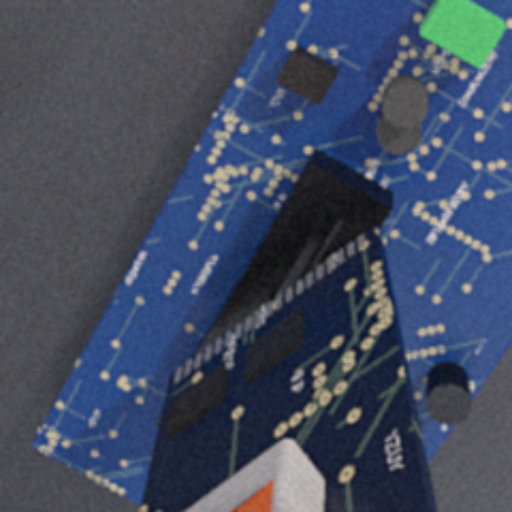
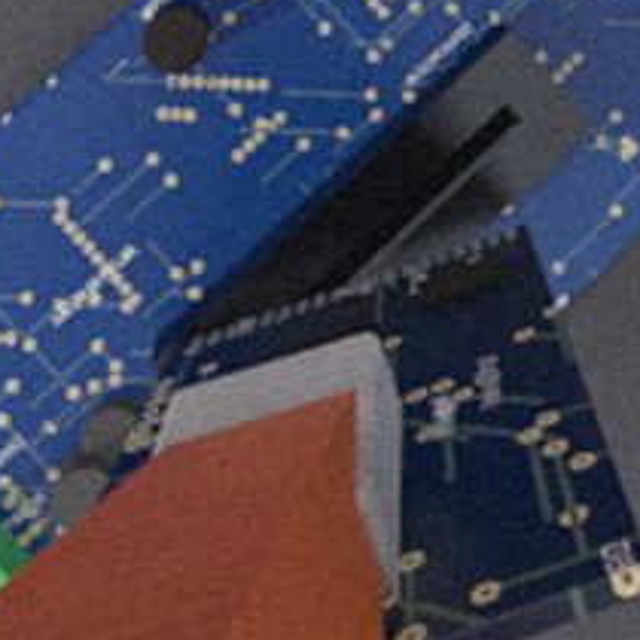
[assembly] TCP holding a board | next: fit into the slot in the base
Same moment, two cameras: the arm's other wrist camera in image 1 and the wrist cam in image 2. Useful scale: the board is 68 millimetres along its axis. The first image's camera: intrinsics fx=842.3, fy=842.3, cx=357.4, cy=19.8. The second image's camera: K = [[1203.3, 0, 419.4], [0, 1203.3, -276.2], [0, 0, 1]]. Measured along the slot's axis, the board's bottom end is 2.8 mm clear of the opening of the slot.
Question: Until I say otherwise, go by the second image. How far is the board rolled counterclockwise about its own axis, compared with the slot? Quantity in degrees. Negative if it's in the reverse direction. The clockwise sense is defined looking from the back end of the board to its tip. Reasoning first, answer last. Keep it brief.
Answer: Across its tip, its midline runs from (177, 352) to (526, 230)
Matched to the slot, that would run from (213, 421) to (489, 164)
So it's rolled about 23° clockwise
Answer: -23
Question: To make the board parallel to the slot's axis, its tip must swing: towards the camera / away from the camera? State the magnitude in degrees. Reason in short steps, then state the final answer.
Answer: Tip at (353, 290)
10 mm back along its center line: (349, 323)
If it were straight, that would be at (360, 331)
The difference has a component of 11.0 px towards the camera
At about 9.81 px/mm, that's 11.0 / 9.81 = 1.1 mm
Its back end leans asin(1.1 / 10) = 6° that way, so its tip points away from the camera
Answer: 6° towards
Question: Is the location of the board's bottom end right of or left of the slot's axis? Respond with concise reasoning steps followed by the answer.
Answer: Tip at (353, 290), slot at (378, 242)
Gap along the axis ≈ 2.8 mm
Pushed straight in, it lands at (351, 280)
Its miss has a component of 33.6 px left
Scale that way ≈ 8.9 px/mm
Offset = 33.6 / 8.9 = 3.8 mm
Answer: left
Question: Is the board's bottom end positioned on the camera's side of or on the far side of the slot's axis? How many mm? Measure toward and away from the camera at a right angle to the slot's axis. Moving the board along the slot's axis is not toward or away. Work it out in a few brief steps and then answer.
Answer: The second image: tip at (353, 290), slot at (378, 242)
The first image: tip at (274, 302), slot at (269, 321)
Let g be the gap along the axis, d the offset away from the second image's camera, and s the offset to the right in the second image
s ≈ -3.8 mm
In the second image it looks 4.1 mm out along the axis: 0.36 g + 0.93 d + 0.03 s = 4.1
In the first image it looks -2.8 mm out along the axis: 0.53 g - 0.56 d + 0.63 s = -2.8
Solving: g = 2.9 mm, d = 3.4 mm
Answer: 3.4 mm to the far side
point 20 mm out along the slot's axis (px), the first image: (244, 399)
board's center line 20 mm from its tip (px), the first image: (270, 386)
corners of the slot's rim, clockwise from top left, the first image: (325, 214), (338, 221), (216, 421), (204, 414)
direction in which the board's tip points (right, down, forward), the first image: [-0.07, -0.24, 0.97]
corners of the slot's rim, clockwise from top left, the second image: (230, 366), (506, 107), (519, 122), (244, 381)
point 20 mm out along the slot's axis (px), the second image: (397, 320)
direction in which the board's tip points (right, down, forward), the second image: [-0.01, 0.13, 0.99]
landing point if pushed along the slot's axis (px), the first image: (277, 293)
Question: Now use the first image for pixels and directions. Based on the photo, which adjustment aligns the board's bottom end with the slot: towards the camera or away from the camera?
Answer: away
